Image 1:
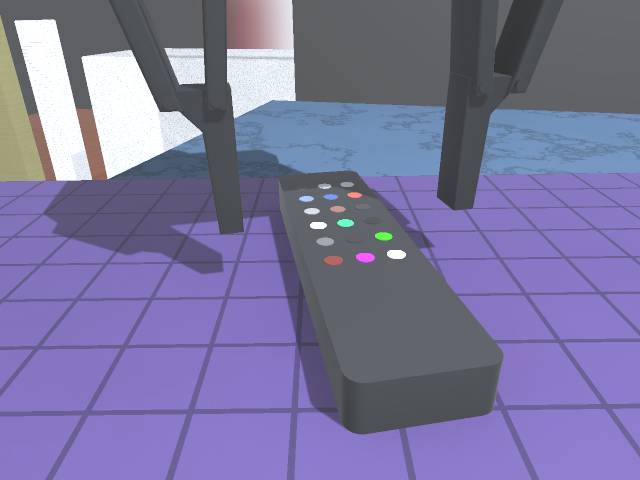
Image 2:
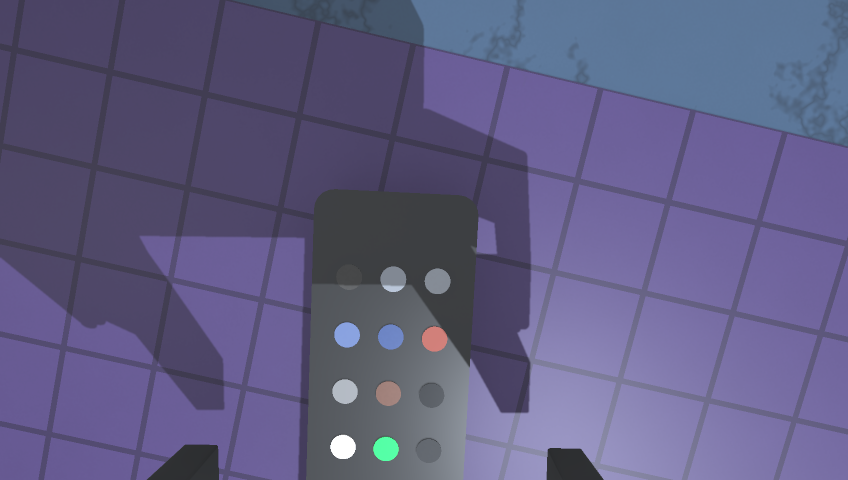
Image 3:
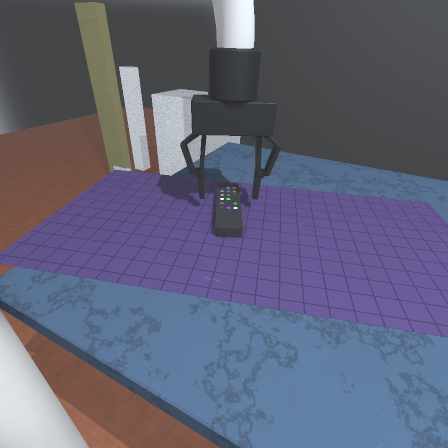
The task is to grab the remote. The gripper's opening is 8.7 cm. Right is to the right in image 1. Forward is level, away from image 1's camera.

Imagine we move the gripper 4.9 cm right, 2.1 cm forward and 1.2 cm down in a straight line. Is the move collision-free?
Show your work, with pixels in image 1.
Path of the gripper's tip: (347, 212) to (450, 218)
Height above the table: 2.4 cm to 1.2 cm
After 3.0 cm, a finger hits the remote at (313, 233).
Answer: No.
